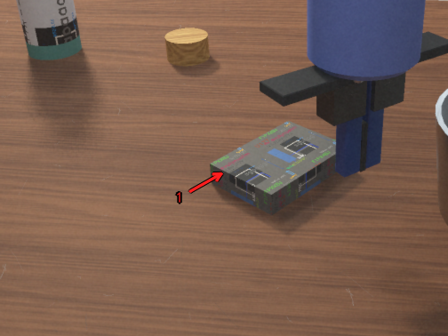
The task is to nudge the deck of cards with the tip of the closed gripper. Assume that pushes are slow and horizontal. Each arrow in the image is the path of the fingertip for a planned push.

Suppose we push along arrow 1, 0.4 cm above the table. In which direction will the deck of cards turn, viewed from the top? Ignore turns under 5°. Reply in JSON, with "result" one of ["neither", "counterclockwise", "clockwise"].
{"result": "clockwise"}
